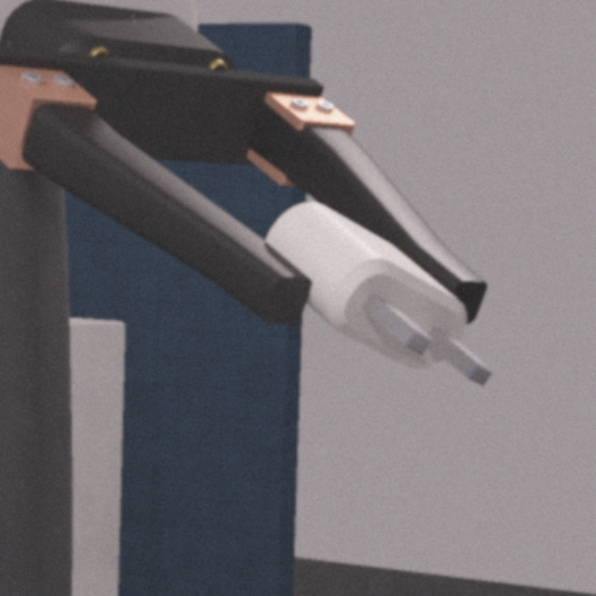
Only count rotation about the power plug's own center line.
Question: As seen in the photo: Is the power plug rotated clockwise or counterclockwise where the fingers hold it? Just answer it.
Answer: clockwise
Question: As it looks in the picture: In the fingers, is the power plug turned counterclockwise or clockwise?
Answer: clockwise
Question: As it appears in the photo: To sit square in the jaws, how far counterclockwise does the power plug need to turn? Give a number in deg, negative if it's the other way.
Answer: 21
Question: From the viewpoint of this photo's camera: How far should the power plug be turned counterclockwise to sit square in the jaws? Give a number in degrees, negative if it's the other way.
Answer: 21
